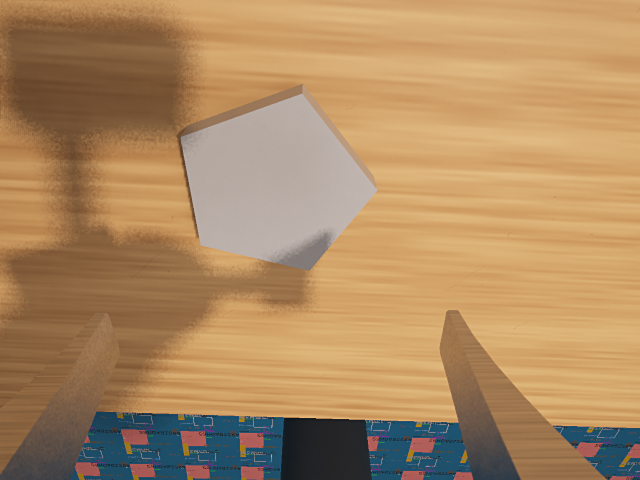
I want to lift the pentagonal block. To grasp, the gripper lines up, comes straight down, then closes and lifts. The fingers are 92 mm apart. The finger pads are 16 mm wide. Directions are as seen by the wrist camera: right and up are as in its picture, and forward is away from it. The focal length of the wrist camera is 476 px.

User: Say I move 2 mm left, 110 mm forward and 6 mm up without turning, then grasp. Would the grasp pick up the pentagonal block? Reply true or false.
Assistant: false

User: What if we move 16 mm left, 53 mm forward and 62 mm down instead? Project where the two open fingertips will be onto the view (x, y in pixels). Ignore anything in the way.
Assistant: [132, 465] and [368, 463]

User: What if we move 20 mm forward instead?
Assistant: [141, 319] and [426, 317]

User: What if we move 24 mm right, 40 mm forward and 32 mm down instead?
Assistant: [226, 399] and [479, 396]
